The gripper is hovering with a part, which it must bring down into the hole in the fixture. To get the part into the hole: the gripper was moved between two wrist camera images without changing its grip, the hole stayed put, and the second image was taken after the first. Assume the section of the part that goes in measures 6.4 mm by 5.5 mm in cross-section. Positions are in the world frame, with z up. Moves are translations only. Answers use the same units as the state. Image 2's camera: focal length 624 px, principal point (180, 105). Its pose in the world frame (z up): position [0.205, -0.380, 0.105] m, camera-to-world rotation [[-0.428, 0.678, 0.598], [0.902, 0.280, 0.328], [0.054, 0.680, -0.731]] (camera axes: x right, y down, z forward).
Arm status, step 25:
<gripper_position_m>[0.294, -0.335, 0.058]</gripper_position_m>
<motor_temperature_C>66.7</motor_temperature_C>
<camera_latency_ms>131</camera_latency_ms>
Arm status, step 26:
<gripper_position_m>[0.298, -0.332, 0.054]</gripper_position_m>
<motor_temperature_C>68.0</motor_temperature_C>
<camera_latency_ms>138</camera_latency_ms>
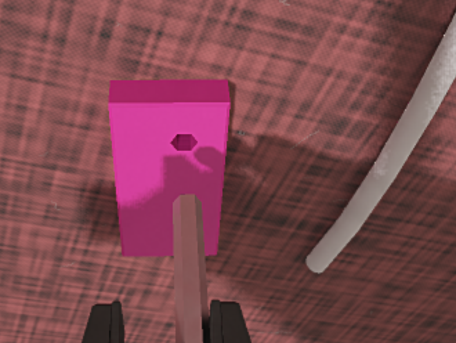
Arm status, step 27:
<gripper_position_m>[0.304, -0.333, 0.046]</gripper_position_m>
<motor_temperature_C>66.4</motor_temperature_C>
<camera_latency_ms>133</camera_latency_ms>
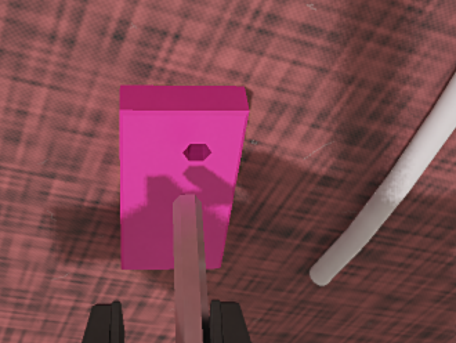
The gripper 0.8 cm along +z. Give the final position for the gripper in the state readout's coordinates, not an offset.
[0.304, -0.333, 0.054]
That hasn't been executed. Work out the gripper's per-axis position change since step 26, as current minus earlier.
[0.006, -0.001, -0.008]
